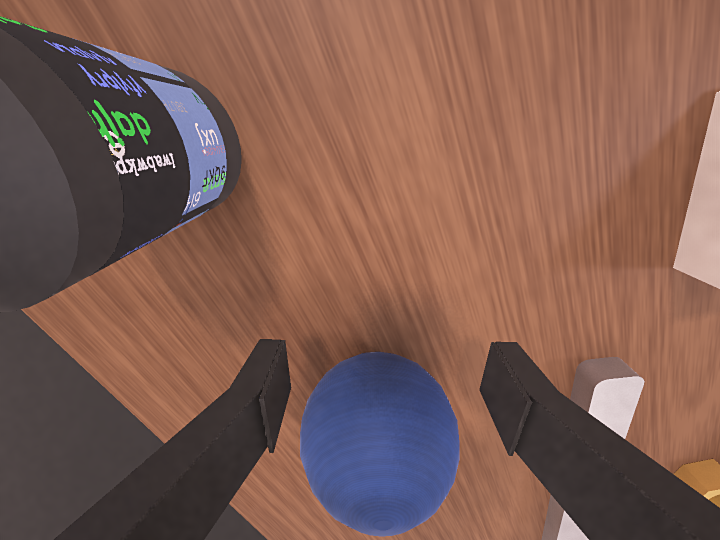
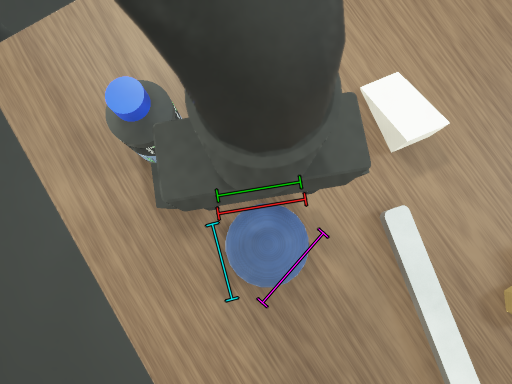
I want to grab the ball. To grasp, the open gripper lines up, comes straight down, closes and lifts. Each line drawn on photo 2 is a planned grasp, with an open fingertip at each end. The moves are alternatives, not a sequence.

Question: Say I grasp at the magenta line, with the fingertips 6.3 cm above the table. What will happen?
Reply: It slips out of the fingers as they lift.

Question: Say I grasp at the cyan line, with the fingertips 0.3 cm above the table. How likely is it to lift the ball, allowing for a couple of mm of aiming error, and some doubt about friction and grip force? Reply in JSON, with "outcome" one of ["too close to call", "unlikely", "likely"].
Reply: {"outcome": "unlikely"}
